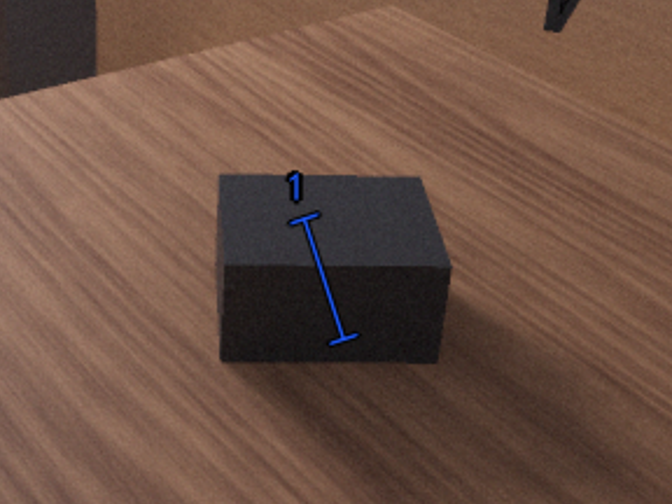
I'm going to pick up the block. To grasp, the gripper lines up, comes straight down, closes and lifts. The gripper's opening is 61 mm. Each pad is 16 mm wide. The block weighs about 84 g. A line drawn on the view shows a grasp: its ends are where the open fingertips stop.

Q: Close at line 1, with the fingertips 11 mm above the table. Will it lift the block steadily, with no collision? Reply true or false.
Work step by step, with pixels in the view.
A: Open fingertips: (304, 219) and (343, 339)
Way in: clear.
The fingers overlap it by 21 mm from their tips.
Width at the pads: 48 mm
Once gripped, the pads press on it head-on.
Weight: about 84 g
Center of mass: (324, 265), 0 mm horizontally from the middle of where it's gripped
The pads can hold that.
Answer: true
